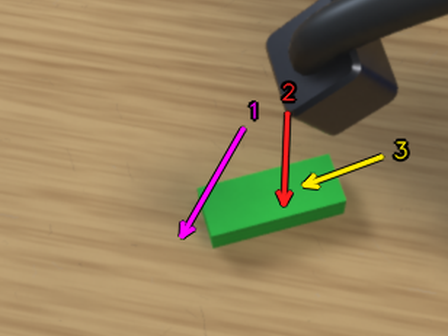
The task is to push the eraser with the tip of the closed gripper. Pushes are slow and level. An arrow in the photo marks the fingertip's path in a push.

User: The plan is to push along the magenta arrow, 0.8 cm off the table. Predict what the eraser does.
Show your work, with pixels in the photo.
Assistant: The push goes from (243, 128) to (182, 235).
In the photo, it goes mostly down.
The center of mass is at (271, 200).
The push's line passes left of the center of mass.
Pushing down, left of the center of mass, turns it counterclockwise.
Answer: It slides, and turns counterclockwise by about 35° (seen from above).
